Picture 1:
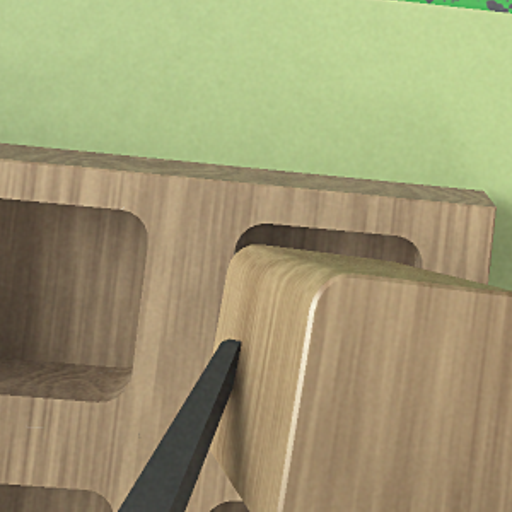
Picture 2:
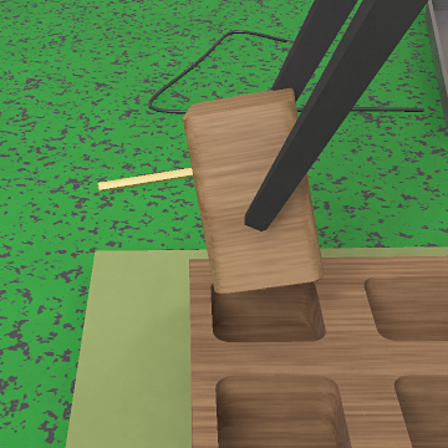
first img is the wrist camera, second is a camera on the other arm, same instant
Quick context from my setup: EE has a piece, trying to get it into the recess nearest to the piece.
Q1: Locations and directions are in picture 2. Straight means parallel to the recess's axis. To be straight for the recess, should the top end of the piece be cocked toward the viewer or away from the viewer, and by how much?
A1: Toward the viewer, 16°
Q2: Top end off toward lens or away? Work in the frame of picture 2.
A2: away
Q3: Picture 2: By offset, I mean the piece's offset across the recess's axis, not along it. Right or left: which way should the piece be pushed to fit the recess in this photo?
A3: It should be pushed to the left.
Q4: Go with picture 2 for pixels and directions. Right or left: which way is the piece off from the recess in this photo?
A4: It's off to the right.
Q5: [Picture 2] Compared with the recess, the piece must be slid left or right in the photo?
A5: Left
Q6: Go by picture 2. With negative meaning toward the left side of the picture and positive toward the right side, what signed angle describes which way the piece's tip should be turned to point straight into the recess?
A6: -11°
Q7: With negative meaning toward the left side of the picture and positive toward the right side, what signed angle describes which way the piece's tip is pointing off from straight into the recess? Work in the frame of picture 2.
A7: +11°
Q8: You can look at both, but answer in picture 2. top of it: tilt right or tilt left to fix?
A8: right
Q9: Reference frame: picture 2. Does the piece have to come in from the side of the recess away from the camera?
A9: No
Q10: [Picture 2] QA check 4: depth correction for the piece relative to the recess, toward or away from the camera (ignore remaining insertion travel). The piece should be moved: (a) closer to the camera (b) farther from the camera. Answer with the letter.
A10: b
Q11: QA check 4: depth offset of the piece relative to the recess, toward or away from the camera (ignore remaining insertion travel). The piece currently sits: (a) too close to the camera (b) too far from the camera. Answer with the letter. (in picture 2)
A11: a
